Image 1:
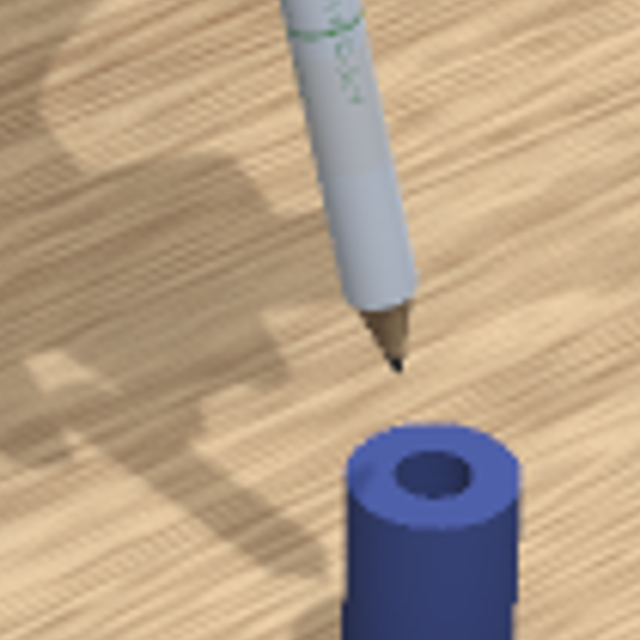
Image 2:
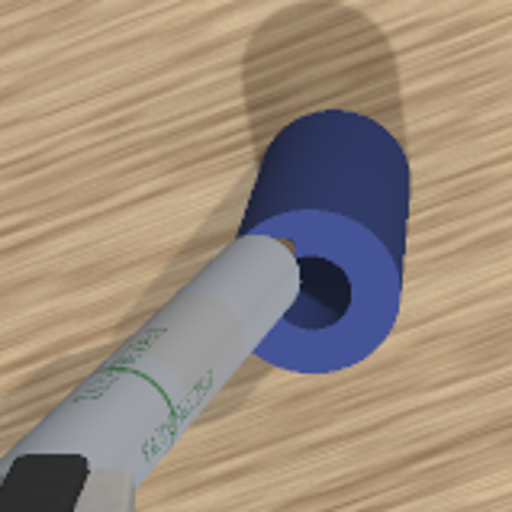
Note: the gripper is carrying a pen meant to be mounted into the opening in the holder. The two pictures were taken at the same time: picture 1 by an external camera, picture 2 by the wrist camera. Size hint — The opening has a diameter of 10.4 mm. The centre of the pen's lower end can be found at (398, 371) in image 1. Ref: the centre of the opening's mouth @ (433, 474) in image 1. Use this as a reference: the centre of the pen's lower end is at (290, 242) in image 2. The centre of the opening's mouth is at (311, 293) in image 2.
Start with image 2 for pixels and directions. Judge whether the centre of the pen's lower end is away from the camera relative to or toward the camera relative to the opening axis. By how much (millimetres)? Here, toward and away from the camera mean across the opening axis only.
Toward, 10 mm
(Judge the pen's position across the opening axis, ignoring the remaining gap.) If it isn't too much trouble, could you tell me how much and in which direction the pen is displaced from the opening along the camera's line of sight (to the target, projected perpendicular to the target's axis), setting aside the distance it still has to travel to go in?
10 mm toward the camera
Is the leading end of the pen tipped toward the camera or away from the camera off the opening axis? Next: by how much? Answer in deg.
Away, 3 degrees
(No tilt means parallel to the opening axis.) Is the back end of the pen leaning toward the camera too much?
Yes
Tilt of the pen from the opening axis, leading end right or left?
Right
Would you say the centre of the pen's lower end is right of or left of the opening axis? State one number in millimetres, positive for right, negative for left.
-4
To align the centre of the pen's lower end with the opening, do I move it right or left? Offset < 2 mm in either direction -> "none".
Right
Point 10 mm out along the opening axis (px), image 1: (435, 412)
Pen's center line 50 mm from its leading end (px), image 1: (329, 47)
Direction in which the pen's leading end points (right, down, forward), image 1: [0.18, 0.84, 0.51]
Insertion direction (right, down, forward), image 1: [-0.01, 0.84, 0.55]
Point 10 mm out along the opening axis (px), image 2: (304, 326)
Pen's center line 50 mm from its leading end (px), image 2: (139, 401)
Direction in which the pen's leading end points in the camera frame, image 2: [0.14, -0.18, 0.97]
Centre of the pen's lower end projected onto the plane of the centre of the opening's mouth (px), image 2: (297, 214)
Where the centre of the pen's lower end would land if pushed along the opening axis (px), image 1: (396, 428)
